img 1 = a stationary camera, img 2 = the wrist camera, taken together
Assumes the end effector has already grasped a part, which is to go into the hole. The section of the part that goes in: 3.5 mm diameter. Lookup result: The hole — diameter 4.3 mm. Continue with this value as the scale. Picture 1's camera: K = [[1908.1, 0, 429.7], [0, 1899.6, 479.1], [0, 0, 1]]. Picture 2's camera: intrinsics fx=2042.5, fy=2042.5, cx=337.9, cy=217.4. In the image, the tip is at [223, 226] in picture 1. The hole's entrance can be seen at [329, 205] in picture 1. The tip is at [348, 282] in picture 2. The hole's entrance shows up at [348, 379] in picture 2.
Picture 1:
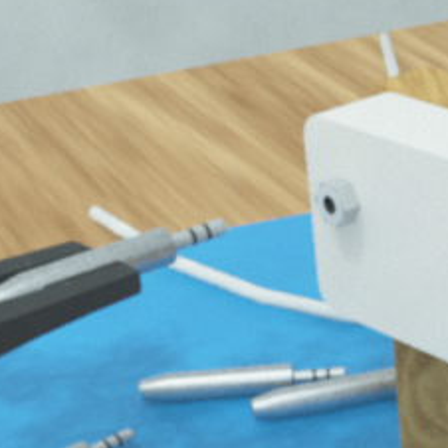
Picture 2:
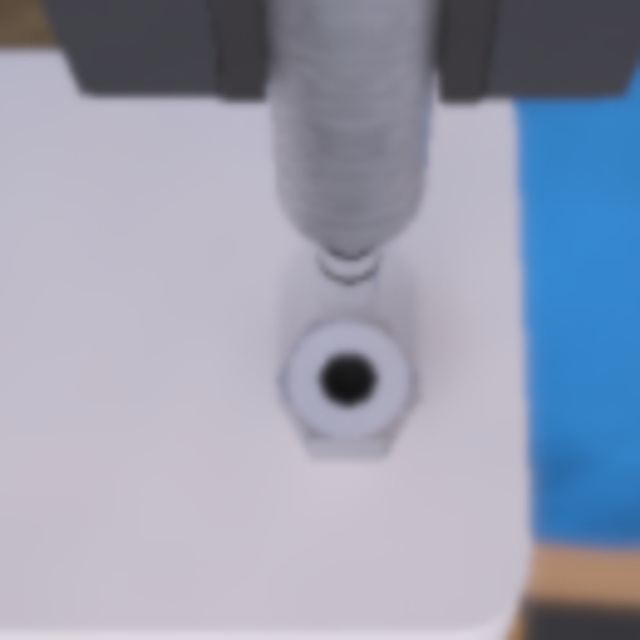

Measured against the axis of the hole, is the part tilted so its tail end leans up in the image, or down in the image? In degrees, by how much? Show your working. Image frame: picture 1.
Tip at [223, 226]
30 mm back along its center line: [97, 269]
If it were straight, that would be at [97, 269]
The difference has a component of 0.0 px down in the image
At about 5.19 px/mm, that's 0.0 / 5.19 = 0.0 mm
Its tail end leans asin(0.0 / 30) = 0° that way
Answer: 0 degrees

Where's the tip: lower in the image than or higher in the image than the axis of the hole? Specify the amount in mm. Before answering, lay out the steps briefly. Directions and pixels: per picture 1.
Tip at [223, 226], hole at [329, 205]
Gap along the axis ≈ 27.0 mm
Pushed straight in, it lands at [328, 190]
Its miss has a component of 14.5 px up in the image
Scale that way ≈ 4.77 px/mm
Offset = 14.5 / 4.77 = 3.0 mm
Answer: Higher, 3.0 mm

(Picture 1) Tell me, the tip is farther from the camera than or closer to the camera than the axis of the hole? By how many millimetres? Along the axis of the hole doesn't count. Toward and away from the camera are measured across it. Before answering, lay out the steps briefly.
Picture 1: tip at [223, 226], hole at [329, 205]
Picture 2: tip at [348, 282], hole at [348, 379]
Let g be the gap along the axis, d the offset away from picture 1's camera, and s the offset downward in picture 1
s ≈ -3.0 mm
In picture 1 it looks 21.7 mm out along the axis: 0.83 g + 0.55 d = 21.7
In picture 2 it looks -0.1 mm across the axis (right is positive): 0.9 d - 0.43 s = -0.1
Solving: g = 27.2 mm, d = -1.5 mm
Answer: Closer, 1.5 mm
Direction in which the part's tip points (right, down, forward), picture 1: [0.76, -0.35, 0.55]
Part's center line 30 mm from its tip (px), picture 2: [353, 34]
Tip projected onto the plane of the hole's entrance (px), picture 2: [346, 425]
